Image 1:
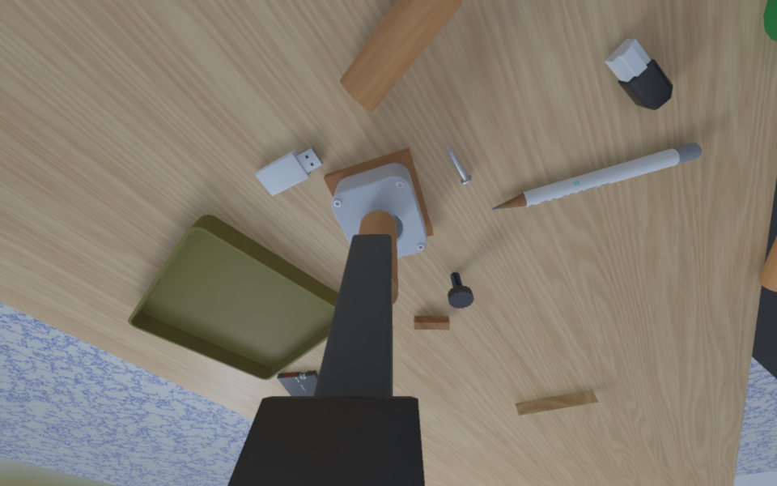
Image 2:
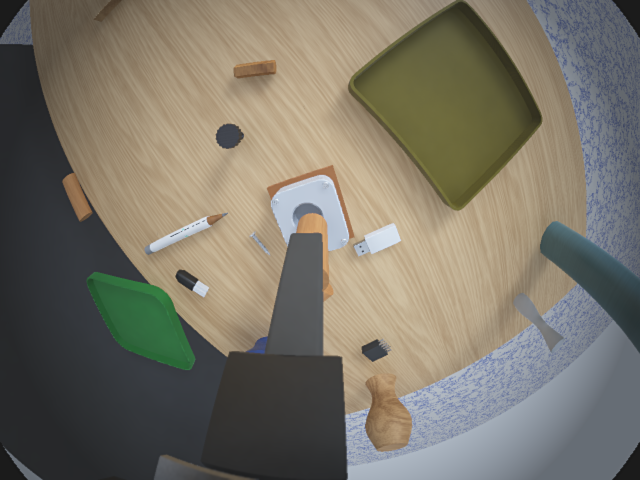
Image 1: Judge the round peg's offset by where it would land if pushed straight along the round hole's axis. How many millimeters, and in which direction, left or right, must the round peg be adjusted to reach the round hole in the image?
4 mm, right

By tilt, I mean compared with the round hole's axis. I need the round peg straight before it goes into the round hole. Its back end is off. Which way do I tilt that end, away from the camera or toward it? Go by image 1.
Away from the camera.

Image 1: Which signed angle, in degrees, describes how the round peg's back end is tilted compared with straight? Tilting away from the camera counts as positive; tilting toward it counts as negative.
-6°

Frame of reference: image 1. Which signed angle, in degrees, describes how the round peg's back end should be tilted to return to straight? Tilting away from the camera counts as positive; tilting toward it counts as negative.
+6°

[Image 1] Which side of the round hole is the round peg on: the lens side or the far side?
the lens side

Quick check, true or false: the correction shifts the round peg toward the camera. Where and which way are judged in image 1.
False
